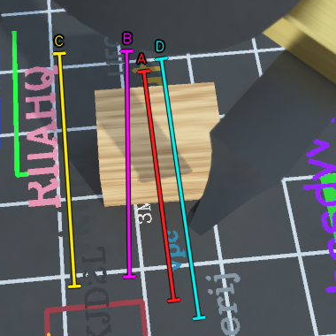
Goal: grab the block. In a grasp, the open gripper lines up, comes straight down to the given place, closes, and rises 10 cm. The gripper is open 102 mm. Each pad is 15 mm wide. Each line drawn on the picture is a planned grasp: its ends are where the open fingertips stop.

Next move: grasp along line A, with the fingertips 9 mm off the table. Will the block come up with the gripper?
Yes
